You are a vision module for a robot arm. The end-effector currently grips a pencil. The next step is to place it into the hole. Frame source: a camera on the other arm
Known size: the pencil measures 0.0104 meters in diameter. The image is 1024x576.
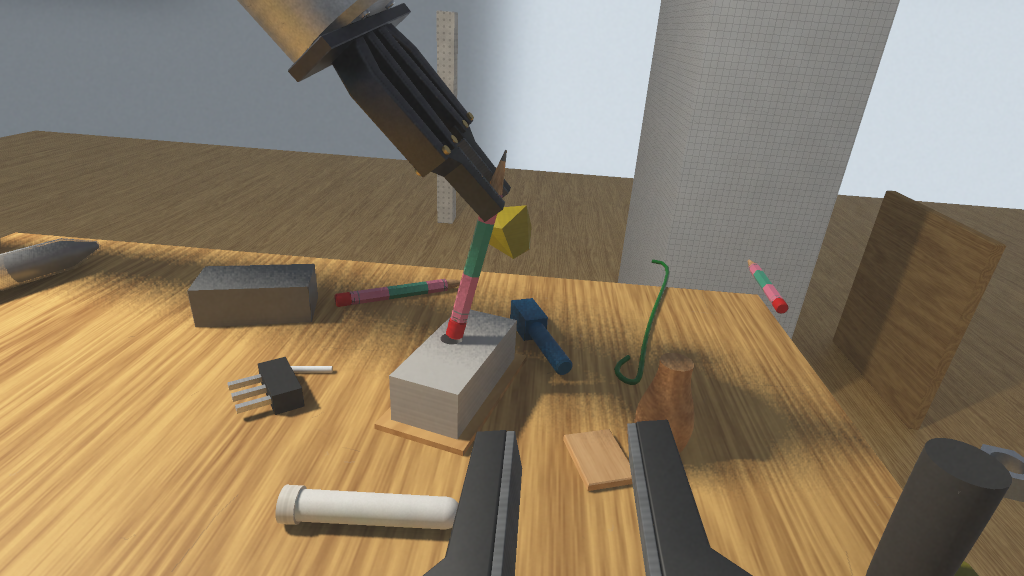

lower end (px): (453, 336)
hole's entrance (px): (451, 338)
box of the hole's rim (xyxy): [440, 332, 463, 344]
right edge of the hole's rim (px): (463, 338)
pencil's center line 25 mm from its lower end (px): (464, 298)
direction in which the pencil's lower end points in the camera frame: [-0.29, 0.91, 0.30]
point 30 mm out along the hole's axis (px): (452, 293)
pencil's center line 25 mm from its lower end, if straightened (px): (454, 298)
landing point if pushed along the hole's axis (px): (453, 339)

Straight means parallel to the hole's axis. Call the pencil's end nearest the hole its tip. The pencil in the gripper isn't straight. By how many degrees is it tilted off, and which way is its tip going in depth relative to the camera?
6°, tip toward the camera
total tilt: 15°
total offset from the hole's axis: 2.0 mm
